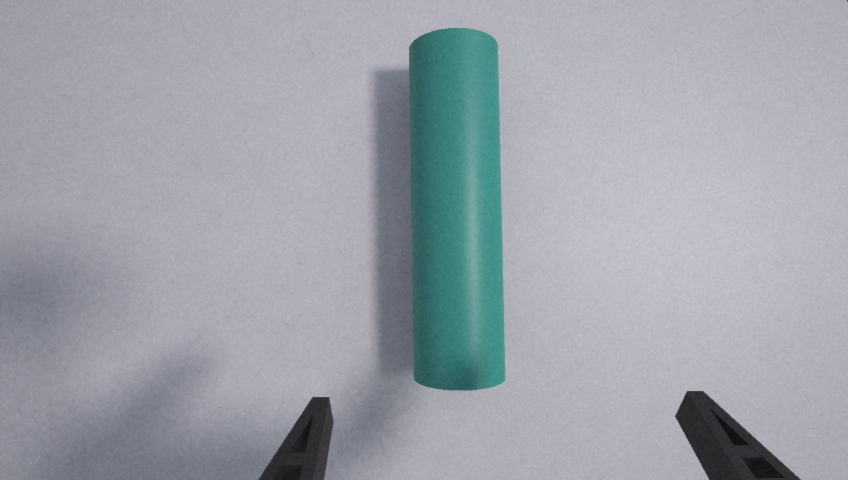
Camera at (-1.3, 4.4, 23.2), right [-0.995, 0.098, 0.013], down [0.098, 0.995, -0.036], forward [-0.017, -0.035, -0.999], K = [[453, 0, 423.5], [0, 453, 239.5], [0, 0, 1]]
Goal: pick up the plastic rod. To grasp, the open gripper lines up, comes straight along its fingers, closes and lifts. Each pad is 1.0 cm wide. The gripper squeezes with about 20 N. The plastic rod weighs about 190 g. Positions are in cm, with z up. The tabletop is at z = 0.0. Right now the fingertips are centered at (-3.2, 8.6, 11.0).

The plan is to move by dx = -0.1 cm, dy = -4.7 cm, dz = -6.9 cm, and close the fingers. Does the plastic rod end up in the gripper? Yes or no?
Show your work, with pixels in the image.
Open fingertips: (355, 240) and (575, 237)
Their height above the table: 4.1 cm
Way in: clear.
The fingers overlap it by 0.5 cm from their tips.
They meet a corner or a slope.
That's too steep for friction to hold.
Answer: No

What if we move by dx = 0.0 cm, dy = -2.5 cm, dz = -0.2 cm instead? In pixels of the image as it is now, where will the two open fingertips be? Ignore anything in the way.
(324, 315) and (665, 311)

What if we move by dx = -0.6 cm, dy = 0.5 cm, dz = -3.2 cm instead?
(368, 389) and (644, 385)

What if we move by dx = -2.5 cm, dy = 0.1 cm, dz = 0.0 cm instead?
(425, 405) and (773, 399)

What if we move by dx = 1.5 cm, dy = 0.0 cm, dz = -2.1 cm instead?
(297, 391) and (596, 387)

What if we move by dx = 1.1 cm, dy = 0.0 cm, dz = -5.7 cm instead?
(332, 362) and (569, 359)

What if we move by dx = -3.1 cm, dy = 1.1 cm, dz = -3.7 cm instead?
(444, 395) and (711, 391)
